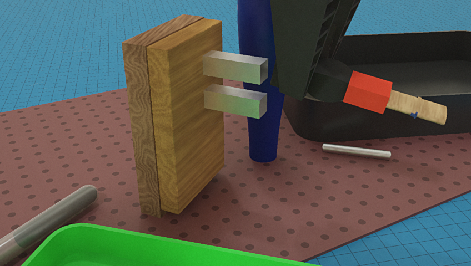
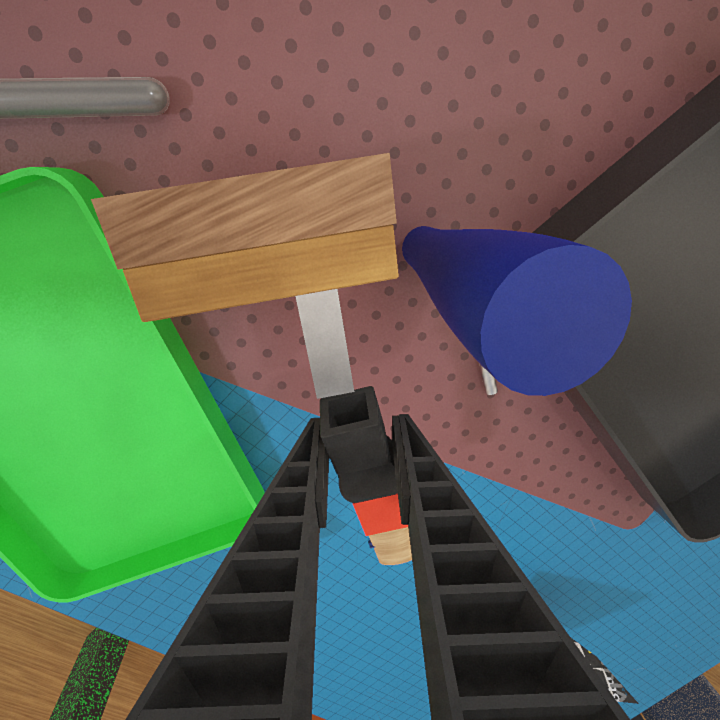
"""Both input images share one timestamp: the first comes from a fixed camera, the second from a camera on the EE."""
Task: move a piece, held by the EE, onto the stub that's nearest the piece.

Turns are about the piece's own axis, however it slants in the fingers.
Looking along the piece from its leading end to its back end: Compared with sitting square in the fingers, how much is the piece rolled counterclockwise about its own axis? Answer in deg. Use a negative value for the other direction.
4
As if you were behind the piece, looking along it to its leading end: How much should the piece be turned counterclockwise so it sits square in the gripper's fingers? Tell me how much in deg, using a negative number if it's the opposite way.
4
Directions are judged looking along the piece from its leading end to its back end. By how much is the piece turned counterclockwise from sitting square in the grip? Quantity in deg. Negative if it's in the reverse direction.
4
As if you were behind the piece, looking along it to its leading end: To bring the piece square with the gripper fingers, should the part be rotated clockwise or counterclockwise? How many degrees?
counterclockwise, 4°
